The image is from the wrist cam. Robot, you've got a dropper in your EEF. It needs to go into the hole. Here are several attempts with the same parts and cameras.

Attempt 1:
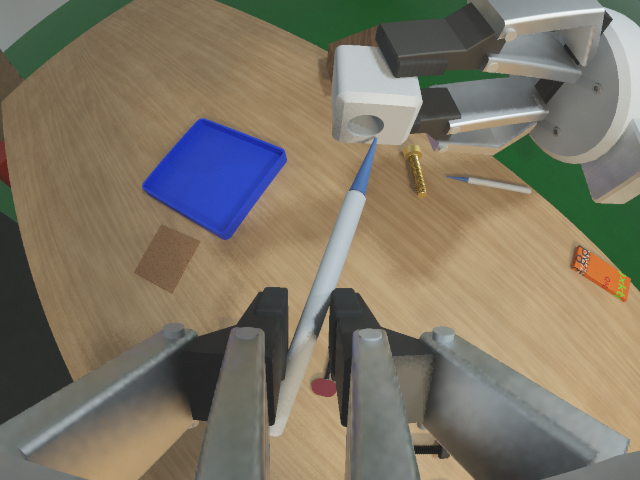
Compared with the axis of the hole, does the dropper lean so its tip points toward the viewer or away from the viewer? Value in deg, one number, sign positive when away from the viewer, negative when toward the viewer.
+4
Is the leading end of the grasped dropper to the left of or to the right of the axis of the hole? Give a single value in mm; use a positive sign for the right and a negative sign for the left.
+3
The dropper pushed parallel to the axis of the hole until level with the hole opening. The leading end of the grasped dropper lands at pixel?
[375, 135]

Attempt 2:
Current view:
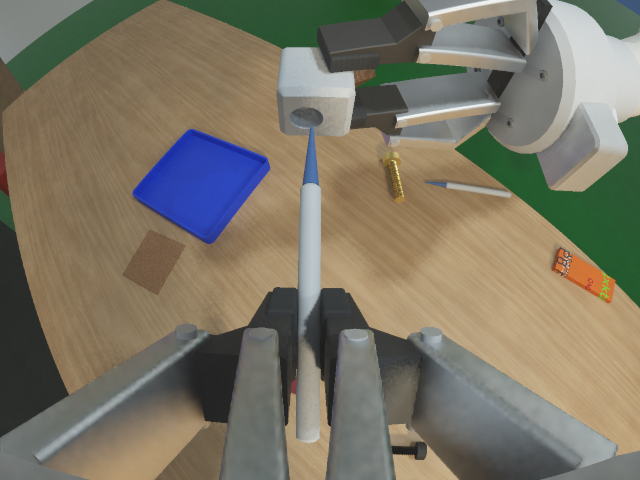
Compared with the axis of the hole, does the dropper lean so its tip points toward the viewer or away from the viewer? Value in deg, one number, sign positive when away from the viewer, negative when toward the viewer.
-3
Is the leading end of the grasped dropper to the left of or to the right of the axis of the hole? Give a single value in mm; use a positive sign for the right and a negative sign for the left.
+2
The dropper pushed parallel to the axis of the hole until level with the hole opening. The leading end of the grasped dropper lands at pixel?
[312, 111]

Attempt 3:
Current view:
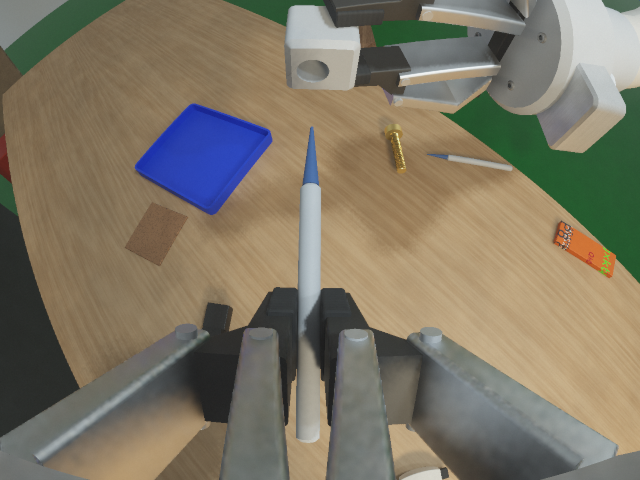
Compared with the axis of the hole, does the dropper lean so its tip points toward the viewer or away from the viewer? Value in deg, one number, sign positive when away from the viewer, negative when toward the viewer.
0
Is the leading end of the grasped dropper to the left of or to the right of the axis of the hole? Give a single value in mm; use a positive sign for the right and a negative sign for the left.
0
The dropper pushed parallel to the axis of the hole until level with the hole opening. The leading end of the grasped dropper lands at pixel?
[313, 76]

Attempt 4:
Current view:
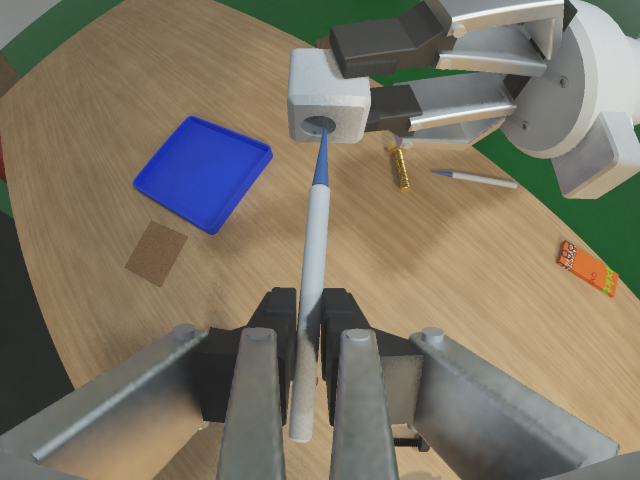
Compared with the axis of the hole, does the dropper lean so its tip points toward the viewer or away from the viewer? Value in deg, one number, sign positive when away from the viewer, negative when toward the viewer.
+2
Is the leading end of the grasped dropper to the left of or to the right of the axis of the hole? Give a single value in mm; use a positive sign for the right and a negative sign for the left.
+2
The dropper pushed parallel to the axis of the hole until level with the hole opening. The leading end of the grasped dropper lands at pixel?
[324, 127]
